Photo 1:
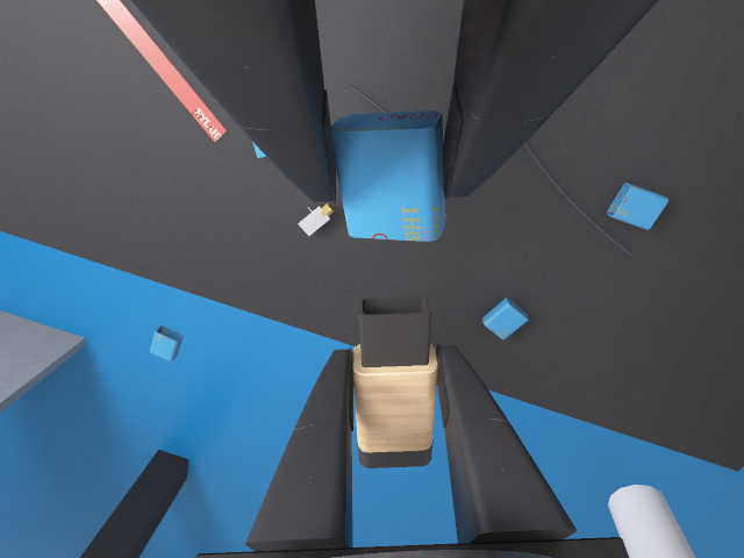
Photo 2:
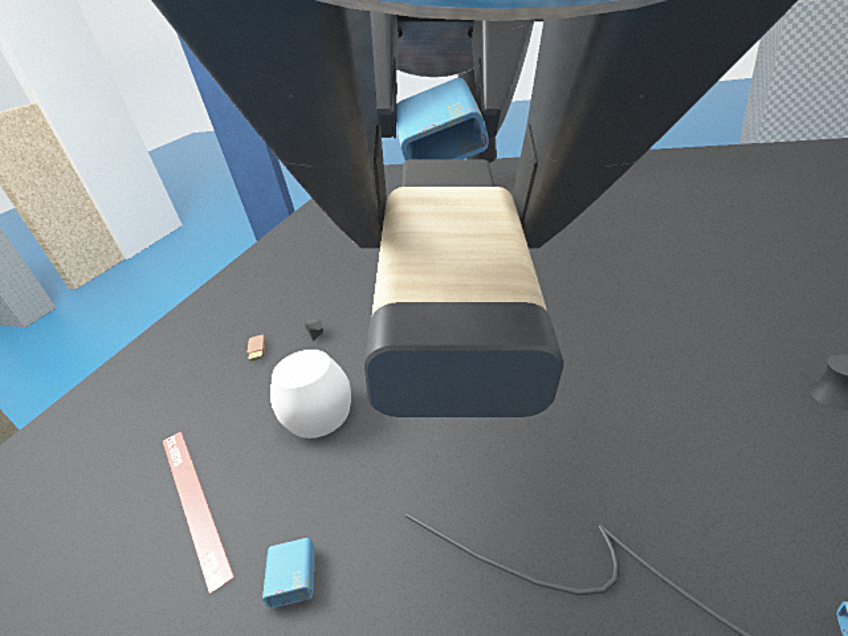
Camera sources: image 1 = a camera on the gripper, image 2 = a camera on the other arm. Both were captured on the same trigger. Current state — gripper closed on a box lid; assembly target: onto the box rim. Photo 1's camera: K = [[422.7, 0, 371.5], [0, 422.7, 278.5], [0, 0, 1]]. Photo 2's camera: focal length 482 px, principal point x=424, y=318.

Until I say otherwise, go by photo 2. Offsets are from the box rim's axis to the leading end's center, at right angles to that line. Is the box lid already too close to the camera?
No

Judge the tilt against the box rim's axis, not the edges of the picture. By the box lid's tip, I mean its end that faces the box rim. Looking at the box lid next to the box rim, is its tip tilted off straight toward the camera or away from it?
Its tip is tilted off away from the camera.

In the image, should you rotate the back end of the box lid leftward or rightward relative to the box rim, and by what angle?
Rightward, 6°

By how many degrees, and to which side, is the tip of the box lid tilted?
6° to the right
